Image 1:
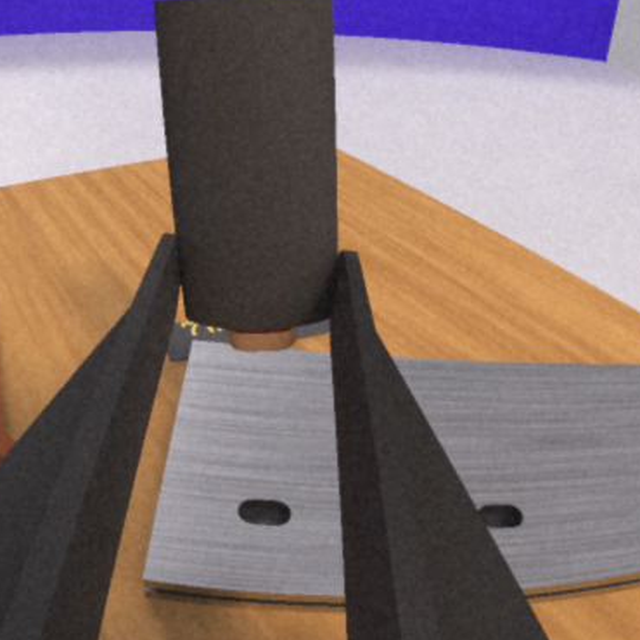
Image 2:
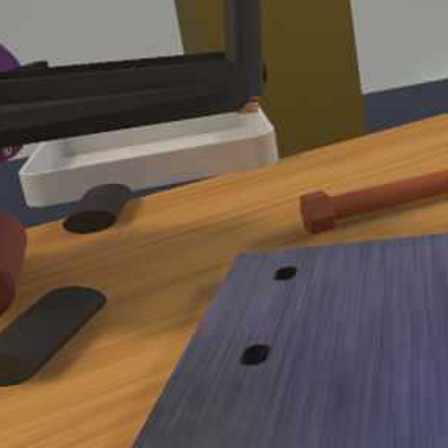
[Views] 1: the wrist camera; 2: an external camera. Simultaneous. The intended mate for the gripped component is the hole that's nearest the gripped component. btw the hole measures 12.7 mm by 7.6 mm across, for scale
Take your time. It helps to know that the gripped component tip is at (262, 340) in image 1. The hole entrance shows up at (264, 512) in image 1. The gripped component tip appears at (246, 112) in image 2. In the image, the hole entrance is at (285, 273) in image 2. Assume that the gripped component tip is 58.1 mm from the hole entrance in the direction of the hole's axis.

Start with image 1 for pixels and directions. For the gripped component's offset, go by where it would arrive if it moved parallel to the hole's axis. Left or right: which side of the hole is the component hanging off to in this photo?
left
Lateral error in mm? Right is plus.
-4.8 mm
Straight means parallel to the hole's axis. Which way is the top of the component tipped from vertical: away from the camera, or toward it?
away
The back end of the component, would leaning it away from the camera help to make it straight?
No
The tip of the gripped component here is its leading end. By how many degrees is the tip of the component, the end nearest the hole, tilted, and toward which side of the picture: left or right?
9° to the right
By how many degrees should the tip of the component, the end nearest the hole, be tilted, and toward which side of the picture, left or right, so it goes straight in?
9° to the left
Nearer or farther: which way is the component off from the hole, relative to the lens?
Nearer
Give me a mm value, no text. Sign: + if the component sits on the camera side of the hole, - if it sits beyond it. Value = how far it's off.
5.4
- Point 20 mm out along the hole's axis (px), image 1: (272, 461)
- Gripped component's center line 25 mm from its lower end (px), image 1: (254, 206)
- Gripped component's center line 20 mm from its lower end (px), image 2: (244, 53)
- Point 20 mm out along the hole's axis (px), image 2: (276, 220)
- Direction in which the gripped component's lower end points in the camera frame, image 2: [0.02, 0.98, 0.18]
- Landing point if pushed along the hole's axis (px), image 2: (273, 269)
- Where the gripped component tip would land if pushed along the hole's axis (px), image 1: (242, 527)
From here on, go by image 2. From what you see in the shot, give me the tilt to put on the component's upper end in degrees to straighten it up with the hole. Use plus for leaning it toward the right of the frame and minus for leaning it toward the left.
-7°
